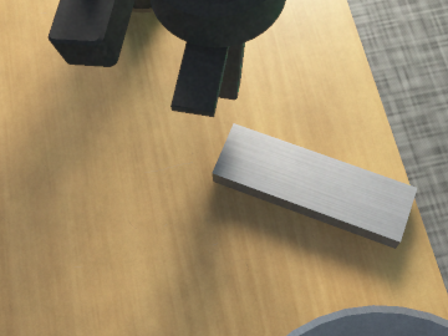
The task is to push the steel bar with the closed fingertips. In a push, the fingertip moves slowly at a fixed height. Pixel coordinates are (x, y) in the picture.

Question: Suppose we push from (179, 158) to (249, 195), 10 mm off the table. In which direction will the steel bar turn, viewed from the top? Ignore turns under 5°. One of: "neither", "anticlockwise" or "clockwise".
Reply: anticlockwise
